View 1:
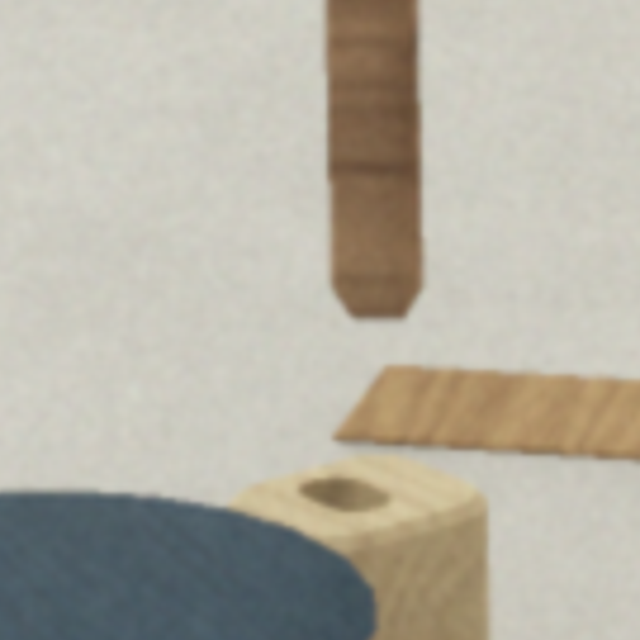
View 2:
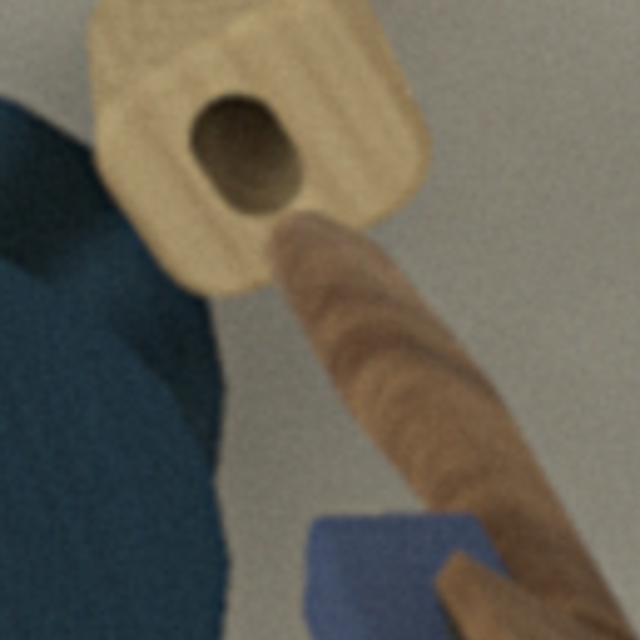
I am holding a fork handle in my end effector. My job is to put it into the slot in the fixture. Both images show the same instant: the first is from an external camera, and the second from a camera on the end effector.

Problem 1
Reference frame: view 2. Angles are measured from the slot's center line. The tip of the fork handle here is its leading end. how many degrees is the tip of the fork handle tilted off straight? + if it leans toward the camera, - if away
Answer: -11°

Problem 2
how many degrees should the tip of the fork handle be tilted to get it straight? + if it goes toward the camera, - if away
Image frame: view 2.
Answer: +11°

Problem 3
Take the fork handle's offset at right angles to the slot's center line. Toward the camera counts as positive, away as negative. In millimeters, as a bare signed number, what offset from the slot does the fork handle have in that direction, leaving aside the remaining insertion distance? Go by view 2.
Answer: -1.7

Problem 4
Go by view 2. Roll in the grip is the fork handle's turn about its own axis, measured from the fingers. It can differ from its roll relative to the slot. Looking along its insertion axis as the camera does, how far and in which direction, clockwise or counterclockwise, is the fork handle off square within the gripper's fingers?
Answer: It's 32° clockwise off square in the fingers.

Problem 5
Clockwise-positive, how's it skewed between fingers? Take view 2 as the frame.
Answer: +32°

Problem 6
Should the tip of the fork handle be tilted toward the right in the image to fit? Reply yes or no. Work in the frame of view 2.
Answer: yes

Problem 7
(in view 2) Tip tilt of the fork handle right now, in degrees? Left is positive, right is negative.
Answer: +4°

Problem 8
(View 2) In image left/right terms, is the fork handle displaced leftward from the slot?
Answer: No

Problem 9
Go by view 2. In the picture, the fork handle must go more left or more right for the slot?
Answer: More left

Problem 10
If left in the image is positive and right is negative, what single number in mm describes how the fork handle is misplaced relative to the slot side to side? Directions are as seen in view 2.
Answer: -4.5 mm

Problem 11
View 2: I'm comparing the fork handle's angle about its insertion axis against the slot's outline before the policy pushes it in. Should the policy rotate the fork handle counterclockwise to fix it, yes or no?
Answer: No.

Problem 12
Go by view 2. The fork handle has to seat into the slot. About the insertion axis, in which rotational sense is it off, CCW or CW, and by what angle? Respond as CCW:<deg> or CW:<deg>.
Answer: CCW:26
